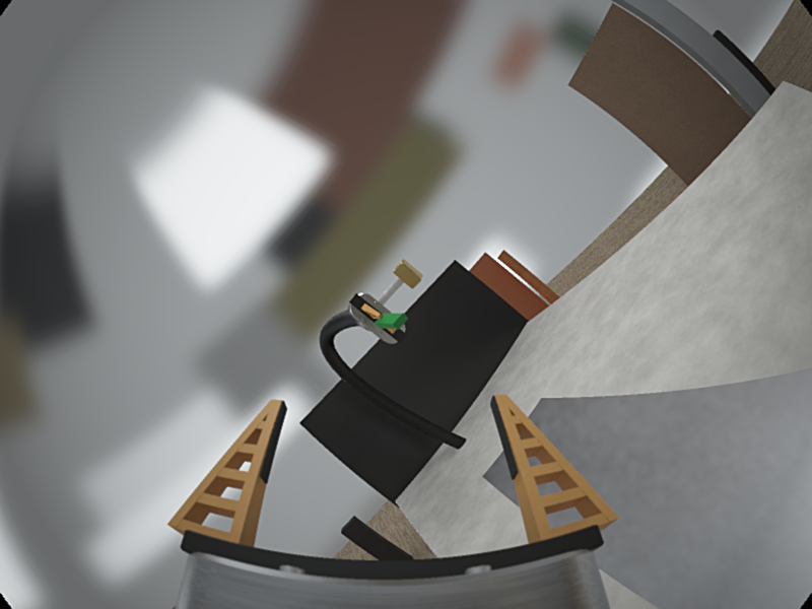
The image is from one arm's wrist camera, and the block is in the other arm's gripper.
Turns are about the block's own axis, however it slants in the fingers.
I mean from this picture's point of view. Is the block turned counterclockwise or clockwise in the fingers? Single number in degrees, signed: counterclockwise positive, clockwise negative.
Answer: -7
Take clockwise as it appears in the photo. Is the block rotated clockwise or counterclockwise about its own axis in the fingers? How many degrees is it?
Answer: clockwise, 7°
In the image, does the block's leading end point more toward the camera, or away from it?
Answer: toward
